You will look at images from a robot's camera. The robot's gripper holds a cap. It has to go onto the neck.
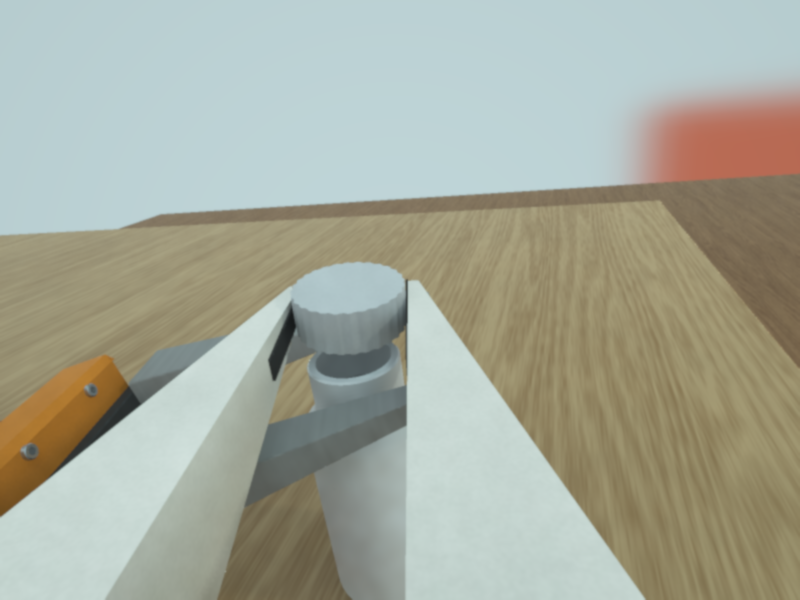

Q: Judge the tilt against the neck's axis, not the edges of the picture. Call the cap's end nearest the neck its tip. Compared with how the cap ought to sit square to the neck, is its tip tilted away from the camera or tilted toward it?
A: Away from the camera
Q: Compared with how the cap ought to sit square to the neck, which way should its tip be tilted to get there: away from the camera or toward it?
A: Toward it
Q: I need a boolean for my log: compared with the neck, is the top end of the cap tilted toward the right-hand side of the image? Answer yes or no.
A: yes
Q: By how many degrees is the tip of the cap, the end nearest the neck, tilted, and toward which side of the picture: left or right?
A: 2° to the left
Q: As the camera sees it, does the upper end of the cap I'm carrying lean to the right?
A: Yes
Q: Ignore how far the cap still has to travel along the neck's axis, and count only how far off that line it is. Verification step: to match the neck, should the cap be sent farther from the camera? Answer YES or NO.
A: NO
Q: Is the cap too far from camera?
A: Yes
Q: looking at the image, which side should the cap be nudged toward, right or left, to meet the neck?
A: left
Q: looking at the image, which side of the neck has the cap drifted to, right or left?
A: right
